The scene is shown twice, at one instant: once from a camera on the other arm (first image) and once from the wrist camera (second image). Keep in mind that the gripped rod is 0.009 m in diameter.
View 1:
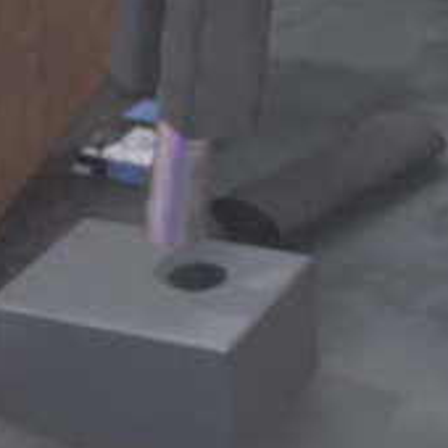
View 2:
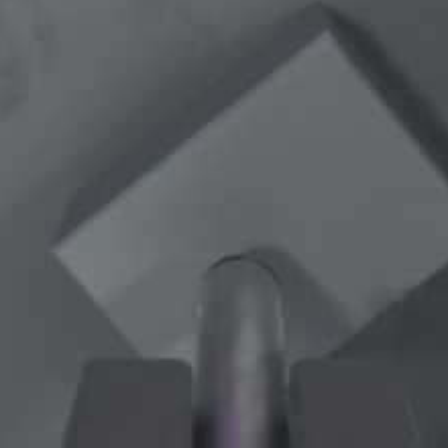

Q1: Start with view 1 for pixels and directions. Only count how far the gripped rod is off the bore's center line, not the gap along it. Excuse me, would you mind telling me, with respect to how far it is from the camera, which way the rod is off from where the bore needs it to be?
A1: Too near the camera
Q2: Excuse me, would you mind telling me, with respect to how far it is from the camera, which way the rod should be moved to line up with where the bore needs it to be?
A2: Farther from the camera
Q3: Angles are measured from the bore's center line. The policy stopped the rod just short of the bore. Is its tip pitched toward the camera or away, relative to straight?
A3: Its tip is pitched toward the camera.
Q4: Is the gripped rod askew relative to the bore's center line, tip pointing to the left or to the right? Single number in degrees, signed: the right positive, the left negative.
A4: -9
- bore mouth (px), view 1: [197, 276]
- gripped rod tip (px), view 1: [174, 234]
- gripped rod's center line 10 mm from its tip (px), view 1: [180, 173]
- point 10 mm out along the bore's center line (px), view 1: [193, 218]
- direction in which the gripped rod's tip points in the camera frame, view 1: [-0.12, 0.97, 0.23]
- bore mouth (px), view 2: [240, 294]
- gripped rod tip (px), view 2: [239, 295]
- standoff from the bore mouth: 8.2 mm
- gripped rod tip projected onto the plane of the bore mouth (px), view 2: [239, 267]
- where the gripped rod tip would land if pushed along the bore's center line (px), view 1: [177, 282]
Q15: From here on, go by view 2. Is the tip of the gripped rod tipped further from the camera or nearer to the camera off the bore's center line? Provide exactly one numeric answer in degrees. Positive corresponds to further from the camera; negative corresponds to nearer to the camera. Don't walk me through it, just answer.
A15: -10
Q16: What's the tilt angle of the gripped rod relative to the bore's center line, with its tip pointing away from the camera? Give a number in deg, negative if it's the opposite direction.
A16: -10
